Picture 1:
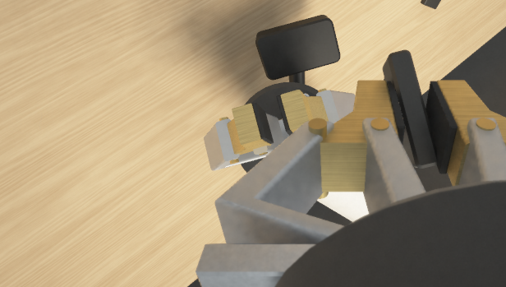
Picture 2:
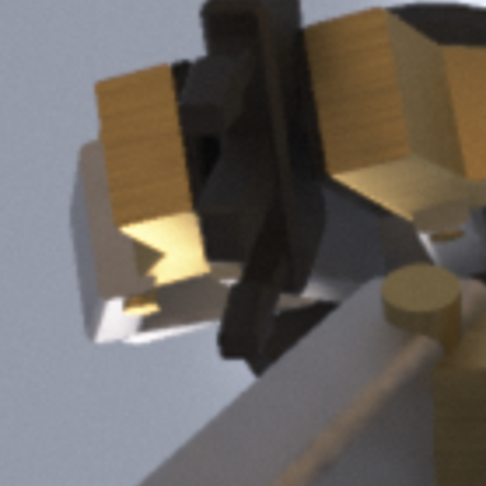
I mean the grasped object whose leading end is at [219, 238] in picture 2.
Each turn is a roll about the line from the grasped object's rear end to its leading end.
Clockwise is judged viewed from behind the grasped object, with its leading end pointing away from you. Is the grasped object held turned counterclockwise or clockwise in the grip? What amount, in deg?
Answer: 14 deg counterclockwise
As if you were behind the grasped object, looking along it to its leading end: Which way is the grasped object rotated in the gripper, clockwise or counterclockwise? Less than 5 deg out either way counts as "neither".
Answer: Counterclockwise
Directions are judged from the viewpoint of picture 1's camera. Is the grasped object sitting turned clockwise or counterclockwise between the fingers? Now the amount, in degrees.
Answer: 14 deg counterclockwise
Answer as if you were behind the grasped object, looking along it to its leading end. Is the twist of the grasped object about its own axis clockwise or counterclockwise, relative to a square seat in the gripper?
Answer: Counterclockwise
